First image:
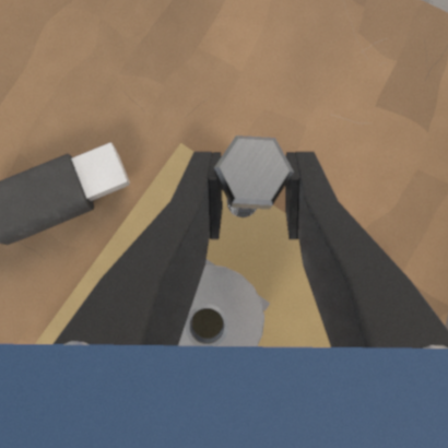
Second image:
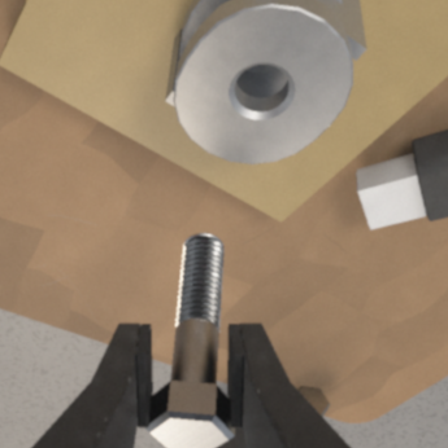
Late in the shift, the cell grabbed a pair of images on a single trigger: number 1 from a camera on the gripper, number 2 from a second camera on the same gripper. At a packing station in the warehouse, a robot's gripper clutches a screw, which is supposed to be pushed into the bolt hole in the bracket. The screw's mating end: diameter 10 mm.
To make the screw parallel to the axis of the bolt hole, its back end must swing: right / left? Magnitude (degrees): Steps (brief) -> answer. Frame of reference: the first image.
Leading end at (242, 202)
50 mm back along its center line: (254, 170)
If it were straight, that would be at (253, 170)
The difference has a component of 0.6 px right
At about 4.41 px/mm, that's 0.6 / 4.41 = 0.1 mm
Its back end leans asin(0.1 / 50) = 0° that way
Answer: 0°
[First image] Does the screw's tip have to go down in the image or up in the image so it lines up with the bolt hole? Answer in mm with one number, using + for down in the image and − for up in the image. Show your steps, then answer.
Leading end at (242, 202), bolt hole at (206, 326)
Gap along the axis ≈ 7.6 mm
Pushed straight in, it lands at (241, 205)
Its miss has a component of 120.3 px up in the image
Scale that way ≈ 3.19 px/mm
Offset = 120.3 / 3.19 = 37.7 mm
Answer: 37.7
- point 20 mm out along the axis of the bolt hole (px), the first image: (206, 331)
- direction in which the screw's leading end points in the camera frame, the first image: [-0.03, 0.21, 0.98]
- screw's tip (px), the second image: (204, 246)
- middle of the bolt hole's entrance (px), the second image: (261, 92)
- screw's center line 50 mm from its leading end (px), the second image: (189, 429)
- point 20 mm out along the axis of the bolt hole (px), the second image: (261, 157)
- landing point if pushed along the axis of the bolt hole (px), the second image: (205, 223)
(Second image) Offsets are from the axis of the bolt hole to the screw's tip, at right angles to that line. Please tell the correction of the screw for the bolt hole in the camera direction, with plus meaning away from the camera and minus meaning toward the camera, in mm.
-37.6 mm
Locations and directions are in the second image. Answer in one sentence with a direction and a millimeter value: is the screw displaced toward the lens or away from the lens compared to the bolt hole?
It is displaced 37.6 mm away from the lens.
